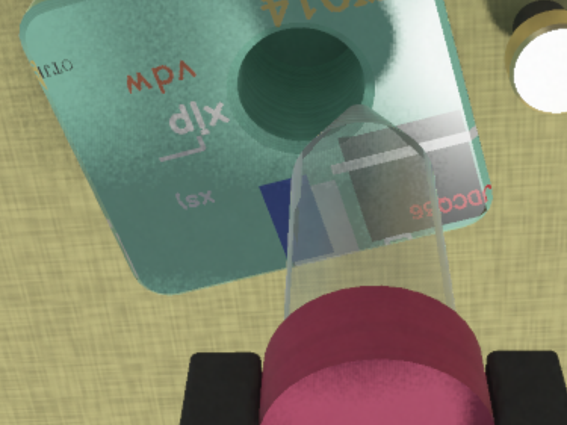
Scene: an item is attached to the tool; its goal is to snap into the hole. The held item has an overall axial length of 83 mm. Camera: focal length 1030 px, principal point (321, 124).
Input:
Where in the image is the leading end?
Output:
(359, 118)
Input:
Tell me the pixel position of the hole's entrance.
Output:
(300, 90)
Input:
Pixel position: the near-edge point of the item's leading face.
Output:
(359, 104)
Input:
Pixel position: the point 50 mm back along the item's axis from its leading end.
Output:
(368, 282)
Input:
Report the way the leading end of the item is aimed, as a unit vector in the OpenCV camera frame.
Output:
[0.01, -0.51, 0.86]
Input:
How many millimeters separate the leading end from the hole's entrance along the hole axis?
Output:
7 mm
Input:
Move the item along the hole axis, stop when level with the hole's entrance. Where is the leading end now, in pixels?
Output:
(358, 101)
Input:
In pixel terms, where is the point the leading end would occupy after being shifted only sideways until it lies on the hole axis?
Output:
(299, 107)
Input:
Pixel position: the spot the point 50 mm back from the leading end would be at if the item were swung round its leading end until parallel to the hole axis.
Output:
(368, 276)
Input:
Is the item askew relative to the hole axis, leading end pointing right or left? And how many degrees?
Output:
0°
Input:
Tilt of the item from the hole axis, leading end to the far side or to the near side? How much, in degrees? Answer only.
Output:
Near side, 1°
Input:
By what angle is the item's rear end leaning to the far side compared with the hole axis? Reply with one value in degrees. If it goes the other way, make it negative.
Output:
1
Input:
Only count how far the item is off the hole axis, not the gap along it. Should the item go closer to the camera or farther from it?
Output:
Closer
